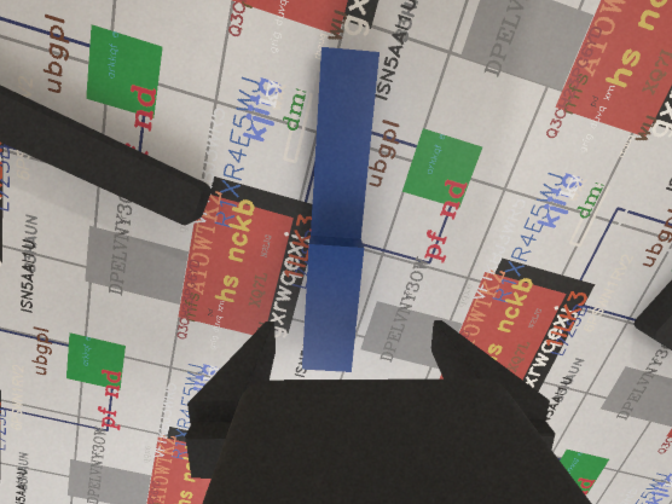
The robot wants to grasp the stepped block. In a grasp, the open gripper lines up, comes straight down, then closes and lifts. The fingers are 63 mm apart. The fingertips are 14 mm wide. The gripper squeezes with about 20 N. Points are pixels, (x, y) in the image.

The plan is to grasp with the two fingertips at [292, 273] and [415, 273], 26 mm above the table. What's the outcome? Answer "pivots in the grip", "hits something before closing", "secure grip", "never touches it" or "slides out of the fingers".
secure grip
